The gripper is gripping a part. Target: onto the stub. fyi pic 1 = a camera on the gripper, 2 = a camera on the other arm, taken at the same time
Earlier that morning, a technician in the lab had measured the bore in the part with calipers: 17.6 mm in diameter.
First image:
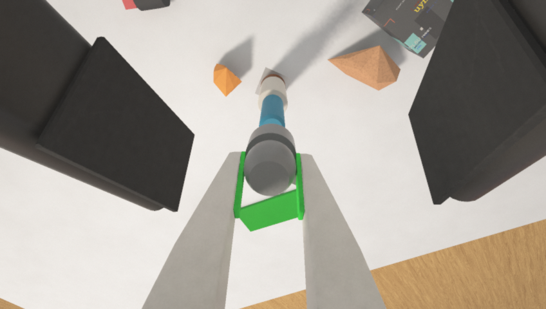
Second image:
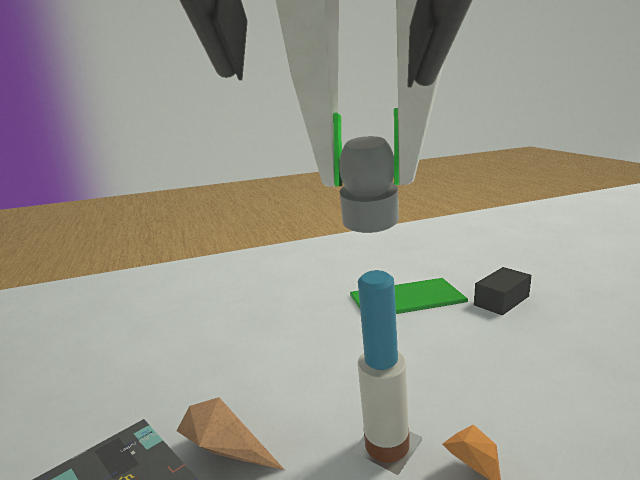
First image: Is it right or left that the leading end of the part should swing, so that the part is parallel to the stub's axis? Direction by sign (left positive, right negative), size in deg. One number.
1
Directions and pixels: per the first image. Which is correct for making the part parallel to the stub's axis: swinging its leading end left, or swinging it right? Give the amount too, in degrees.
left, 1°
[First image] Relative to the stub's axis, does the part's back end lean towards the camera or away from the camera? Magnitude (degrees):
towards, 4°
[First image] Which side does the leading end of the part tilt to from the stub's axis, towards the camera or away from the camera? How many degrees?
away, 4°
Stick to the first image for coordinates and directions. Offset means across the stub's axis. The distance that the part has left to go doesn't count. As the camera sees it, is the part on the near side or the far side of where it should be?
the near side
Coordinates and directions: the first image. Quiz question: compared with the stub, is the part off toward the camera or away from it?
Toward it
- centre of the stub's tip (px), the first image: (272, 128)
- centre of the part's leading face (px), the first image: (271, 145)
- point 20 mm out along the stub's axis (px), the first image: (271, 142)
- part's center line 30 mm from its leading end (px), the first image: (269, 173)
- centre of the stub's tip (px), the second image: (375, 276)
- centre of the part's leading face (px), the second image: (370, 219)
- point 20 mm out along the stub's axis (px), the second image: (372, 237)
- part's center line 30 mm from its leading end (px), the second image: (366, 152)
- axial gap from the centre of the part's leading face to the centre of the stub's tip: 30 mm
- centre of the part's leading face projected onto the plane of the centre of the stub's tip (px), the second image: (374, 279)
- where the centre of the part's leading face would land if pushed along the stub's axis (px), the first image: (272, 123)
